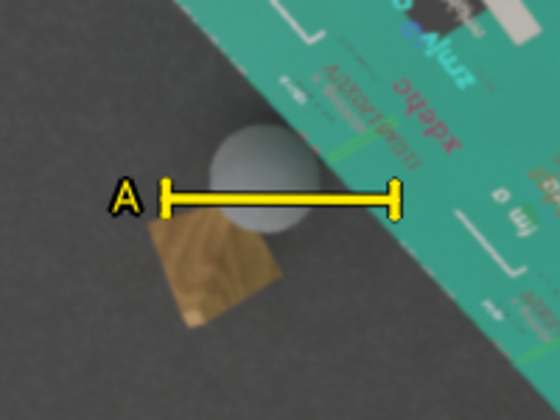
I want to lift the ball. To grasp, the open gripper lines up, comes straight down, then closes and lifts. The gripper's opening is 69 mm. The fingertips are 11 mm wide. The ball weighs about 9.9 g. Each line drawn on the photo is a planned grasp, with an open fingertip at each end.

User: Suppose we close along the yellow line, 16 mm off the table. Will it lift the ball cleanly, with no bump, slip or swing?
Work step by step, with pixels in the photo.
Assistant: Open fingertips: [165, 198] and [394, 199]
Way in: clear.
The fingers overlap it by 16 mm from their tips.
Width at the pads: 31 mm
Once gripped, the pads press on it about 10° from head-on.
Weight: about 9.9 g
Center of mass: [265, 178], 8 mm horizontally from the middle of where it's gripped
The pads can hold that.
Answer: Yes.
